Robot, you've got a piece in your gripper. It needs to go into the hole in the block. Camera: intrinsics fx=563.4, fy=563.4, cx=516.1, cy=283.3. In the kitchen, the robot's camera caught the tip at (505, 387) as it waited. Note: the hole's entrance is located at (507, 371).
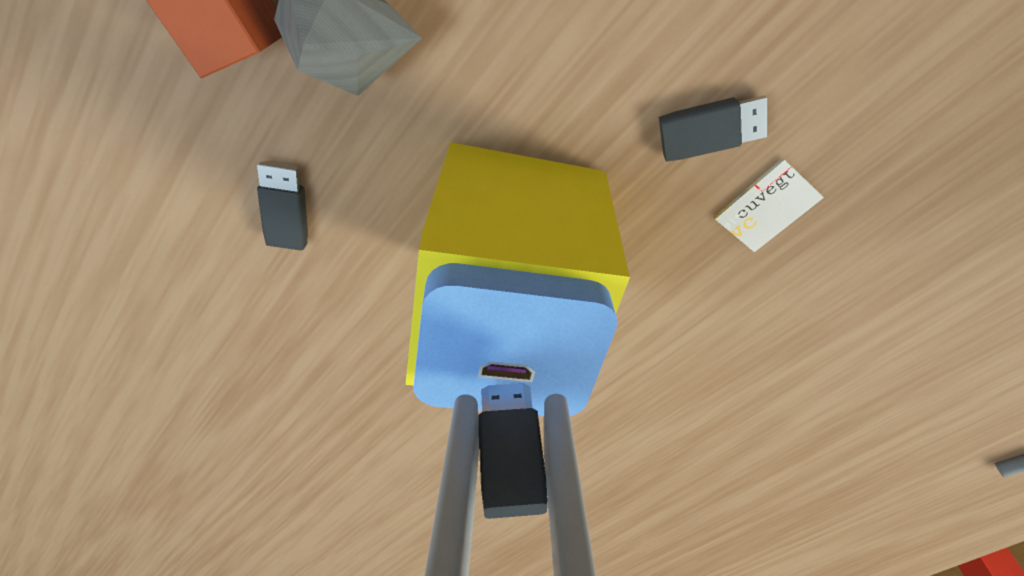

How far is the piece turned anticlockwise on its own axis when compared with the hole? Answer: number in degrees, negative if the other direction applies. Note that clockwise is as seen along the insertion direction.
11
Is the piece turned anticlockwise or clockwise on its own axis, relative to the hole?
anticlockwise
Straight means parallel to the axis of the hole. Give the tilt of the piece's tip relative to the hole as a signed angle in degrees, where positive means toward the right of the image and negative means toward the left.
-2°
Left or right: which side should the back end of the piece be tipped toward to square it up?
Left
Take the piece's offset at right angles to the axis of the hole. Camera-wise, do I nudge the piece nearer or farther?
nearer
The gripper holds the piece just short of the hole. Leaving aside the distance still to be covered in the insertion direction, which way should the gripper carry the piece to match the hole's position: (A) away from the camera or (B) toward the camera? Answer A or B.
B
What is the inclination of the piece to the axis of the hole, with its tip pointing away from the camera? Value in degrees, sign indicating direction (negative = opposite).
-10
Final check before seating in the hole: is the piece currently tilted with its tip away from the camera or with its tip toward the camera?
It is tilted with its tip 10° toward the camera.
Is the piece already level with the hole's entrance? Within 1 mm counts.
no
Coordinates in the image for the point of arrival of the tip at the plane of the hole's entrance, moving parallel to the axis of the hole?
(505, 376)
